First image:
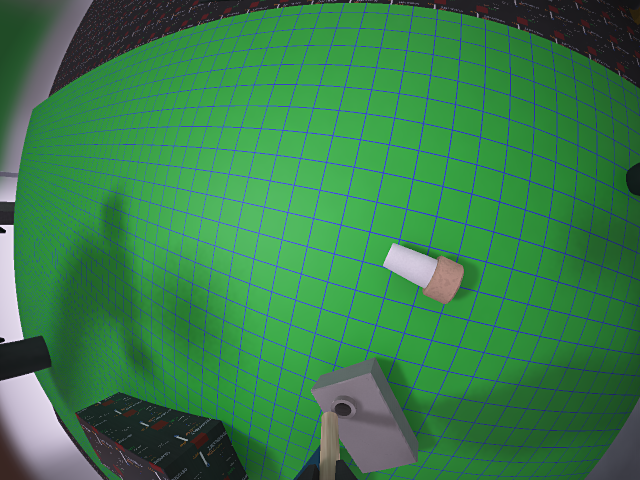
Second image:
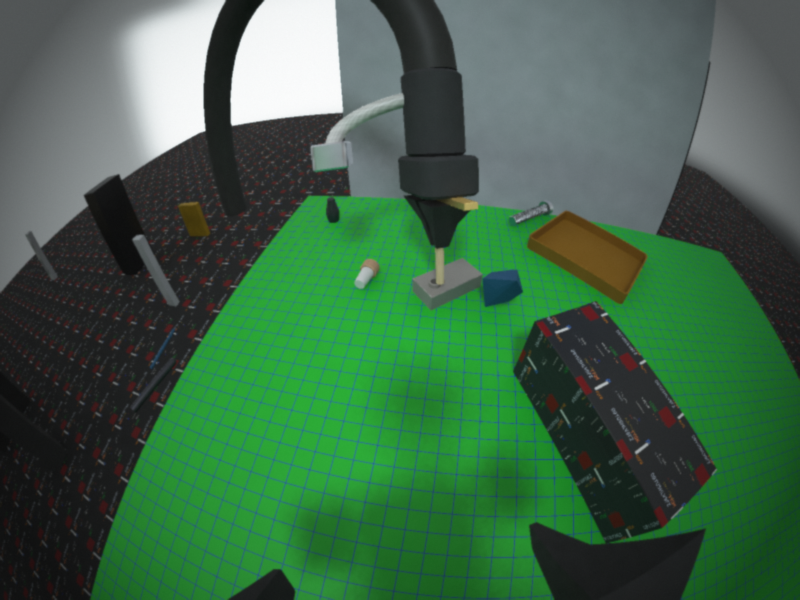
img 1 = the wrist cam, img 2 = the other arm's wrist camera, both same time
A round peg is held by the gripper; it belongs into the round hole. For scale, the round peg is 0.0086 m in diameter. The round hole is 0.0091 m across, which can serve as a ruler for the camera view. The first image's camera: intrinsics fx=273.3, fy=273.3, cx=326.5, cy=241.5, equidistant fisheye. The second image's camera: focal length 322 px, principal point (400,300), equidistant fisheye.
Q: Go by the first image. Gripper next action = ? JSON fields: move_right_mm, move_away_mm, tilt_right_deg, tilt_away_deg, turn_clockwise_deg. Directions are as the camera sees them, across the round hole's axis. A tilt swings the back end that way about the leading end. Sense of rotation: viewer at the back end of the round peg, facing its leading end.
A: {"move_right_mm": 4.6, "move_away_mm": -6.2, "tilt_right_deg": -15, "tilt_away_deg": 7, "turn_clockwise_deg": 0}
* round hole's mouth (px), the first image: (342,409)
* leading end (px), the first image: (329,417)
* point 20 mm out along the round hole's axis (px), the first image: (332,432)
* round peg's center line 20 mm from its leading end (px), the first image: (329,441)
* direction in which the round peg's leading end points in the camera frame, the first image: [0.01, 0.00, 1.00]
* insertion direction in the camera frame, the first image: [0.29, -0.03, 0.96]
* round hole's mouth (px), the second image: (434,281)
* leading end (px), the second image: (440,282)
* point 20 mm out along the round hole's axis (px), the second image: (435,266)
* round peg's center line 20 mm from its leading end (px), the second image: (439,265)
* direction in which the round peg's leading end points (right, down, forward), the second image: [0.07, 0.88, 0.47]
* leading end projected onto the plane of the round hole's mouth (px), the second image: (439,285)
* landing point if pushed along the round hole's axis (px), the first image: (331,414)

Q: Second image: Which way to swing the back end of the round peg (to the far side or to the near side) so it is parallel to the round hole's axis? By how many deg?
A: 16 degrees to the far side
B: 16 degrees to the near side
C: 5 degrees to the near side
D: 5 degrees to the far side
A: B

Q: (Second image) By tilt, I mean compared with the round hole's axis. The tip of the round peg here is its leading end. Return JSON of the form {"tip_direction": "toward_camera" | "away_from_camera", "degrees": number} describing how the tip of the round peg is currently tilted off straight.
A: {"tip_direction": "toward_camera", "degrees": 16}

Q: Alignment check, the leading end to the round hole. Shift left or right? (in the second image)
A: left

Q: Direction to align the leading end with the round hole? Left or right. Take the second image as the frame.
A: left
